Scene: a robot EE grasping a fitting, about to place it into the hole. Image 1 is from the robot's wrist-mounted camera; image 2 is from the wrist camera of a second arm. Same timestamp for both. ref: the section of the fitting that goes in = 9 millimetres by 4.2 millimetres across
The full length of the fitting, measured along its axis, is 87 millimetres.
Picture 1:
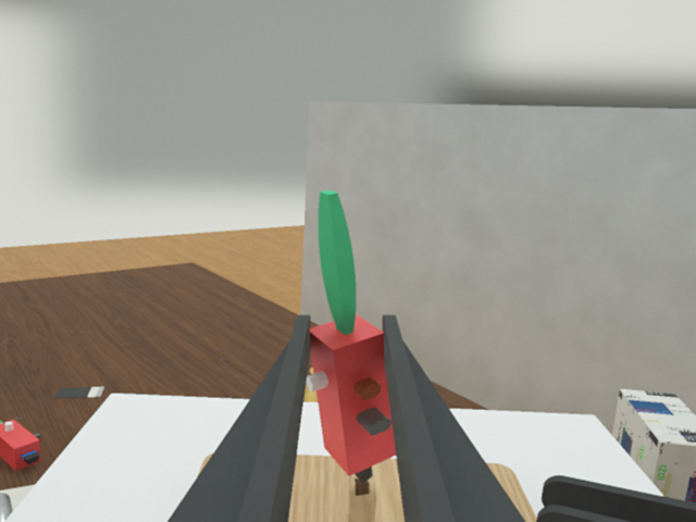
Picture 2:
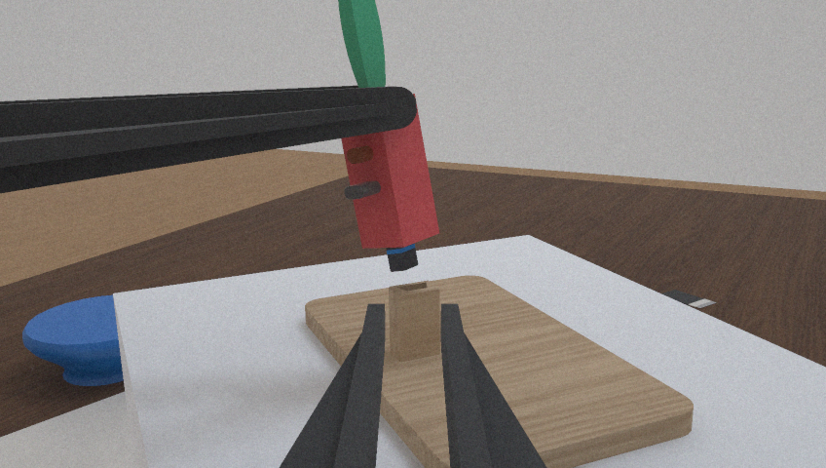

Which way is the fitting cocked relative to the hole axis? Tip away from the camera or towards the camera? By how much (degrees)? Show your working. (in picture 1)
If it were straight, the fitting would be seen about 58° from end-on
It's seen about 52° from end-on
Its top leans 58 - 52 = 6° towards the camera, so its tip points away from the camera
Final answer: 6 degrees away
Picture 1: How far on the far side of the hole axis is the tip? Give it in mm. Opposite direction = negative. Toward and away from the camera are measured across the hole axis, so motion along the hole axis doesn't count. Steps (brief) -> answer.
Picture 1: tip at [361, 473], hole at [362, 487]
Picture 2: tip at [406, 267], hole at [414, 287]
Let g be the gap along the axis, d the offset away from picture 1's camera, and s the offset to the right in picture 1
s ≈ -0.4 mm
In picture 1 it looks 3.8 mm out along the axis: 0.84 g + 0.55 d = 3.8
In picture 2 it looks -2.1 mm across the axis (right is positive): 0.95 d + 0.33 s = -2.1
Solving: g = 5.9 mm, d = -2.1 mm
Final answer: -2.1
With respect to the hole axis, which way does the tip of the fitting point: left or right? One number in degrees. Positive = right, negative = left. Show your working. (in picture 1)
Tip at [361, 473]
50 mm back along its center line: [344, 323]
If it were straight, that would be at [372, 315]
The difference has a component of 27.3 px left
At about 3.59 px/mm, that's 27.3 / 3.59 = 7.6 mm
Its top leans asin(7.6 / 50) = 9° that way, so its tip points right
Final answer: 9
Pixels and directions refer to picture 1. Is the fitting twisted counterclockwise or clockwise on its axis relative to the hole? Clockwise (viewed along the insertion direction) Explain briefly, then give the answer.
Across its tip, its midline runs from [355, 476] to [367, 471]
Matched to the hole, that would run from [354, 474] to [368, 473]
So it's rolled about 27° counterclockwise
Final answer: Counterclockwise
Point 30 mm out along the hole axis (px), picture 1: [368, 396]
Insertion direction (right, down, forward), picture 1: [-0.05, 0.97, 0.22]
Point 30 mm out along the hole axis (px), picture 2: [412, 184]
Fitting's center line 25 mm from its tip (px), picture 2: [390, 181]
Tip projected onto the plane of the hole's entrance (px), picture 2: [406, 287]
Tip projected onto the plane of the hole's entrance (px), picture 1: [360, 491]
